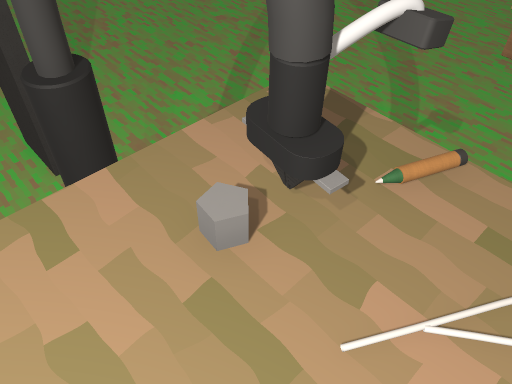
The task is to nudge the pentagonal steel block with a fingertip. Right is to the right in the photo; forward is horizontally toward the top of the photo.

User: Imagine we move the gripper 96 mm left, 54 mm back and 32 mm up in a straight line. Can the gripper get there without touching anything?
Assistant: No.
